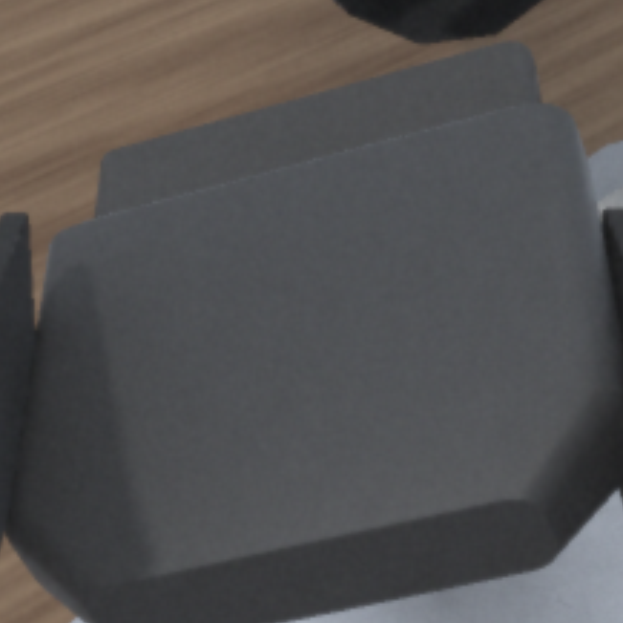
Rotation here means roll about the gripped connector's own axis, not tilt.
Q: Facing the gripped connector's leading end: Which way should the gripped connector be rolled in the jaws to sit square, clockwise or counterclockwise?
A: counterclockwise
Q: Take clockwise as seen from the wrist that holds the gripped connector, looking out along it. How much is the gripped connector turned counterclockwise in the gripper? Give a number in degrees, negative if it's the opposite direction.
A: 19
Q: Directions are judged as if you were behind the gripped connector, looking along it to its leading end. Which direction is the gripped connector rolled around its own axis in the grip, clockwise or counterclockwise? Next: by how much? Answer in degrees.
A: counterclockwise, 19 degrees
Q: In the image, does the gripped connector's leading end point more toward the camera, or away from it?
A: away
